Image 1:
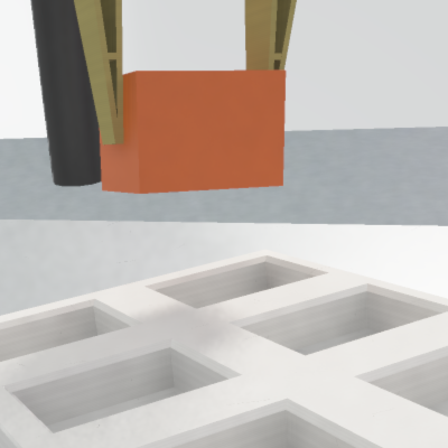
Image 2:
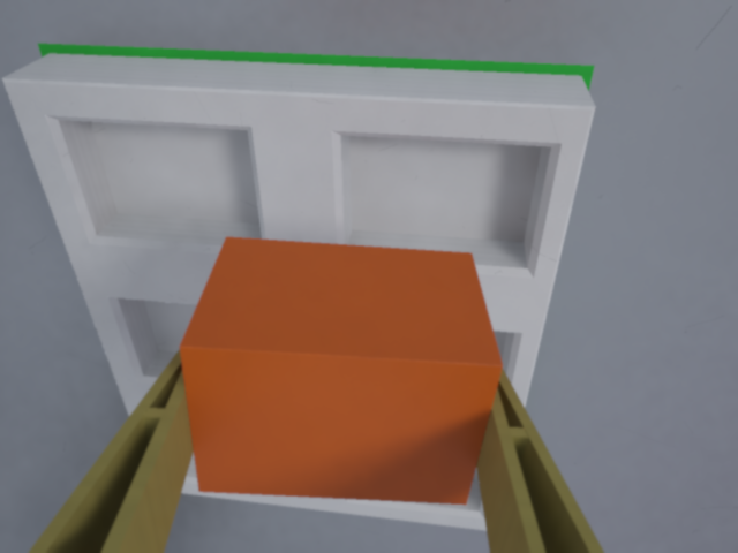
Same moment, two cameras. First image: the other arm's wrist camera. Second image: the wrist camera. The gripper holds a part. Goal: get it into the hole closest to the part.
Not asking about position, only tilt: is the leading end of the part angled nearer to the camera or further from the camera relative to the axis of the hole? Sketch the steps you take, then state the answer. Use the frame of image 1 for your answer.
If it were straight, the part would be seen about 81° from end-on
It's seen about 88° from end-on
Its back end leans 88 - 81 = 7° further from the camera, so its leading end points nearer to the camera
=> nearer
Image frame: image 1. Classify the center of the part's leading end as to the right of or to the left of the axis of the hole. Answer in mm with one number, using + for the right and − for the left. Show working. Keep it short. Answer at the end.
Leading end at (190, 188), hole at (234, 279)
Gap along the axis ≈ 39.2 mm
Pushed straight in, it lands at (199, 294)
Its miss has a component of 35.9 px to the left
Scale that way ≈ 2.62 px/mm
Offset = 35.9 / 2.62 = 13.7 mm
=> -13.7
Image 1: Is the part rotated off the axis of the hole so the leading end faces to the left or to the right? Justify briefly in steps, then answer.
Leading end at (190, 188)
30 mm back along its center line: (189, 97)
If it were straight, that would be at (182, 98)
The difference has a component of 7.0 px to the right
At about 2.93 px/mm, that's 7.0 / 2.93 = 2.4 mm
Its back end leans asin(2.4 / 30) = 5° that way, so its leading end points to the left
=> left
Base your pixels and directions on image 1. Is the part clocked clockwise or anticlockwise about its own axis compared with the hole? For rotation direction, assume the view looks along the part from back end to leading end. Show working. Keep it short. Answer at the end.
Across its leading end, its midline runs from (119, 192) to (256, 184)
Matched to the hole, that would run from (121, 192) to (253, 184)
So it's rolled about 4° clockwise
=> clockwise
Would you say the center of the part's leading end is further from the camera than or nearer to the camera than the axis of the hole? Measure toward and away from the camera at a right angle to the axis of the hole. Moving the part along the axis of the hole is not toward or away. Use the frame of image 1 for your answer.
nearer
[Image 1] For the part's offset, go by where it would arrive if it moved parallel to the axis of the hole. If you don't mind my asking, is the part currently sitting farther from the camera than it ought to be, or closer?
closer
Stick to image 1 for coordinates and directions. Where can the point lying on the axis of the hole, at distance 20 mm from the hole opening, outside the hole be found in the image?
(230, 228)
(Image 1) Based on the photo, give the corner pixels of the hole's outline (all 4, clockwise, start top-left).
(150, 286), (265, 256), (322, 273), (198, 306)
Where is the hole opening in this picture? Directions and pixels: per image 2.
(438, 209)
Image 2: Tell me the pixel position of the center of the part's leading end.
(345, 313)
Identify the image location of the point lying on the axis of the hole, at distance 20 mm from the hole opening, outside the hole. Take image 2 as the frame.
(435, 249)
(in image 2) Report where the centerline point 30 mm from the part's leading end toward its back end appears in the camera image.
(339, 406)
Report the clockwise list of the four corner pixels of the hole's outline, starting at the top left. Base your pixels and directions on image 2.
(339, 138), (552, 150), (527, 272), (343, 258)
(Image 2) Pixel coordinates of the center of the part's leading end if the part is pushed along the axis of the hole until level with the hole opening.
(368, 225)
